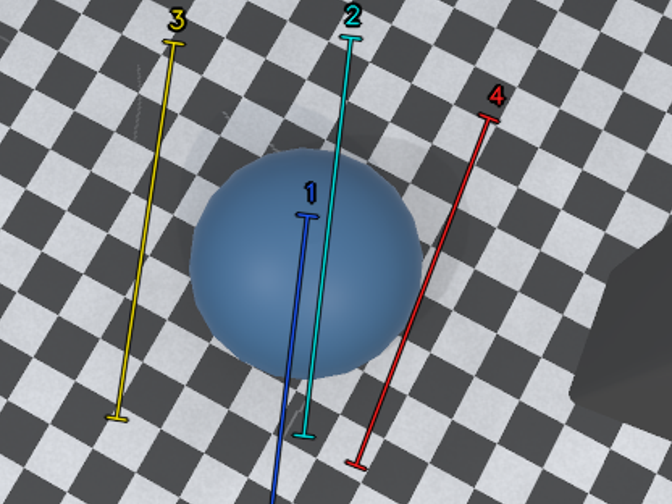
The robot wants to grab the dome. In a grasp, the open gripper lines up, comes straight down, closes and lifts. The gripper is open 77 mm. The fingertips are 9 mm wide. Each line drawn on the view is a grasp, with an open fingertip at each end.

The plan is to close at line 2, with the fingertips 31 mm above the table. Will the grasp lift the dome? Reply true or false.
false
